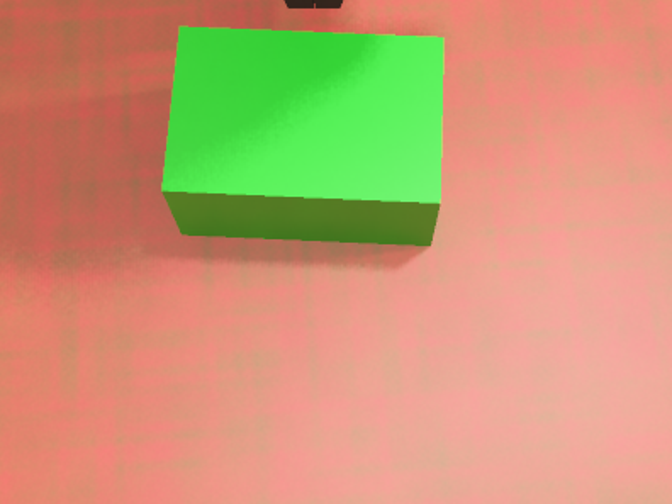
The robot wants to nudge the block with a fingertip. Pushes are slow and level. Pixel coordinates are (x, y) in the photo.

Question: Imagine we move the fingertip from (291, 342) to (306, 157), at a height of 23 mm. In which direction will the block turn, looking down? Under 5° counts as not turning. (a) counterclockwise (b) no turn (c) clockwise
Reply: b
